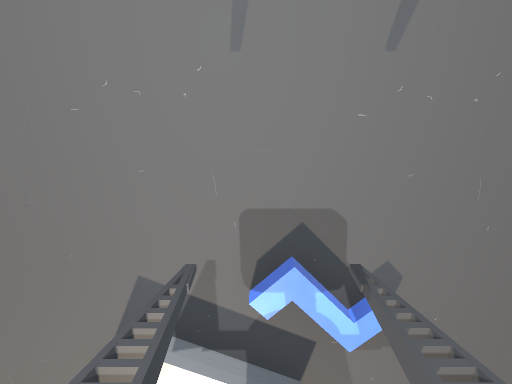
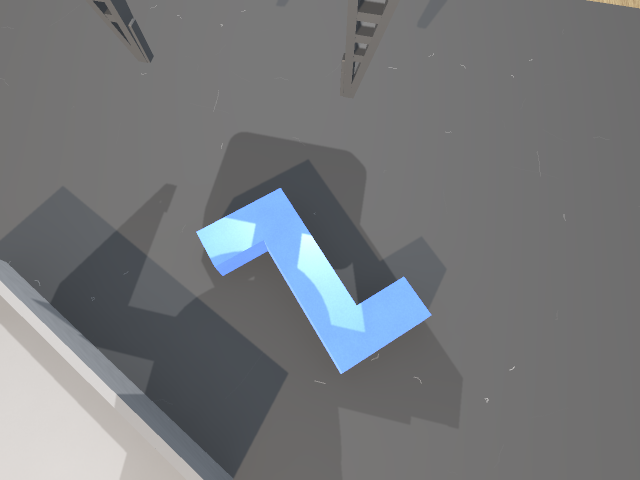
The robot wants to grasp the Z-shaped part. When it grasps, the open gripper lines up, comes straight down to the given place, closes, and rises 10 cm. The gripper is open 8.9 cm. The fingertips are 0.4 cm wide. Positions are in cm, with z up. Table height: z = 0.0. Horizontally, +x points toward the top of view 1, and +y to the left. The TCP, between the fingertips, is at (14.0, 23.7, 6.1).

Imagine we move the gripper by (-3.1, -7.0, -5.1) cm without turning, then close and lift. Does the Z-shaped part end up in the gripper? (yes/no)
no

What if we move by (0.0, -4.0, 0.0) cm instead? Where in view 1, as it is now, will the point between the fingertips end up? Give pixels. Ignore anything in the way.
(341, 267)

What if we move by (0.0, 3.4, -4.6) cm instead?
(223, 232)

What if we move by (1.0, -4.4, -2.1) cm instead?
(339, 234)

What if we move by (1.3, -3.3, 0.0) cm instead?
(331, 247)
